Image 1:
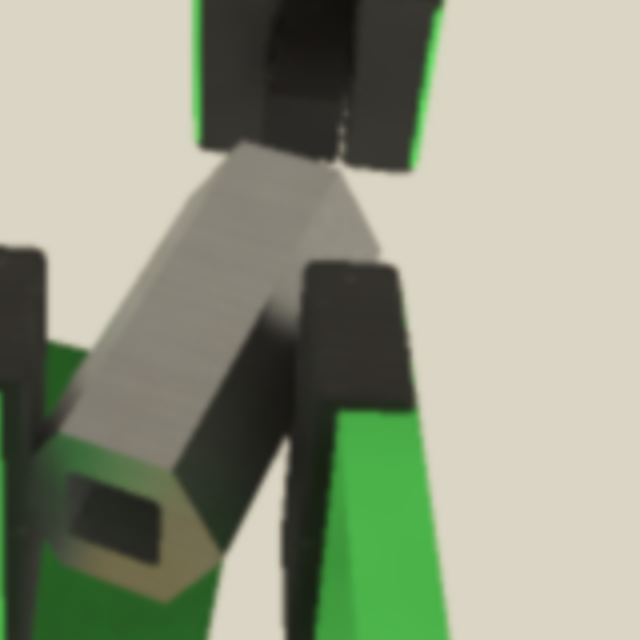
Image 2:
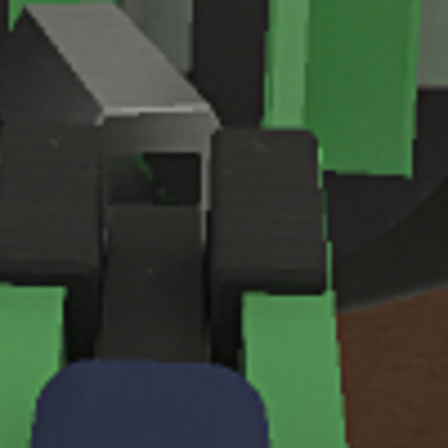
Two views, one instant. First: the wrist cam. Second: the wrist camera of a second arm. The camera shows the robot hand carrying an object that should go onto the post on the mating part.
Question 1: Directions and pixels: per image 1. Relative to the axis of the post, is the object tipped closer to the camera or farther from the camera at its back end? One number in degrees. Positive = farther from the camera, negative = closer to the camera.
+1

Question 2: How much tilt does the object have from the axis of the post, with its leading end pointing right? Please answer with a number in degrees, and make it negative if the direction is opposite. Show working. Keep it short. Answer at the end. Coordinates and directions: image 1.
Leading end at (285, 219)
30 mm back along its center line: (128, 493)
If it were straight, that would be at (236, 517)
The difference has a component of 110.6 px left
At about 15.35 px/mm, that's 110.6 / 15.35 = 7.2 mm
Its back end leans asin(7.2 / 30) = 14° that way, so its leading end points right
Answer: +14
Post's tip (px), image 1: (301, 129)
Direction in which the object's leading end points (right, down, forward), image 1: [0.46, -0.60, 0.66]
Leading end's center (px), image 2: (155, 197)
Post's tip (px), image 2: (155, 250)
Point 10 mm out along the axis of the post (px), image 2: (156, 203)
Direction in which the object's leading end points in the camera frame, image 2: [0.15, 0.27, -0.95]
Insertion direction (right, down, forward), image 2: [-0.10, 0.27, -0.96]
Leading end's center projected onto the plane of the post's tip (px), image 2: (153, 250)
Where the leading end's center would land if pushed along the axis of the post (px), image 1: (300, 129)
